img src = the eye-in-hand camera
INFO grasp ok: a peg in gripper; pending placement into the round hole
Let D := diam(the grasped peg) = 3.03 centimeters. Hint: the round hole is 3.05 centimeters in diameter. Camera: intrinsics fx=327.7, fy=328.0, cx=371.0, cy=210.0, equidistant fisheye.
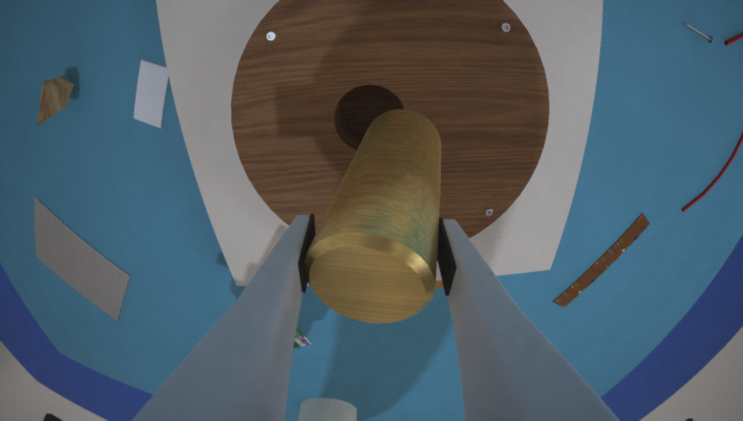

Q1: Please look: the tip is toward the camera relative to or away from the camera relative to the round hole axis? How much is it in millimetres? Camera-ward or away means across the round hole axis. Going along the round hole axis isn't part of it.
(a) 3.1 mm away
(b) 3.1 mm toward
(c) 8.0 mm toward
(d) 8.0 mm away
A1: d
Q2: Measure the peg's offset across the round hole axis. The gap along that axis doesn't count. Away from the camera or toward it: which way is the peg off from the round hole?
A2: away
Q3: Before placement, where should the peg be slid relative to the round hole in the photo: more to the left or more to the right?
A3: It should be slid more to the left.
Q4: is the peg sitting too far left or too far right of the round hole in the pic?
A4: too far right
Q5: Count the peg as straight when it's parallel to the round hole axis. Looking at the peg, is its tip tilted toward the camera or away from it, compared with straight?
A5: toward
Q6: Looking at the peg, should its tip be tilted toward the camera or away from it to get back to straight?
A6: away
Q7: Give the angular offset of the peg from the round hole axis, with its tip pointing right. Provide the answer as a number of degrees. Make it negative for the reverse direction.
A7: 11
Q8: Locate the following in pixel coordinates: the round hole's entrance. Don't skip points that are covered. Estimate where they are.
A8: [369, 119]
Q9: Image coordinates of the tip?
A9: [403, 143]
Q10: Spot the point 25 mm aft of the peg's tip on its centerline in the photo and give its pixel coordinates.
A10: [395, 174]
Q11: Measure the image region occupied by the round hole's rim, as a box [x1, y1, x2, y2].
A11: [334, 84, 405, 152]
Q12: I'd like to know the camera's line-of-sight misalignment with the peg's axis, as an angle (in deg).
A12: 26
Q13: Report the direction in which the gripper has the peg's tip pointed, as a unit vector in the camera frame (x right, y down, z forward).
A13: [0.19, -0.60, 0.78]
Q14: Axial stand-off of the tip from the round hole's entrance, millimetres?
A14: 11.1 mm
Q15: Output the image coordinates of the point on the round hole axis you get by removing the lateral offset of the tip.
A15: [369, 128]
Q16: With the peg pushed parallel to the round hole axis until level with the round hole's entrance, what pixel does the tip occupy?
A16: [401, 133]
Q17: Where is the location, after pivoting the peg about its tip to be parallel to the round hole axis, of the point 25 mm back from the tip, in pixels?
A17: [409, 170]
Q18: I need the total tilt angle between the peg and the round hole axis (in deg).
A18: 12
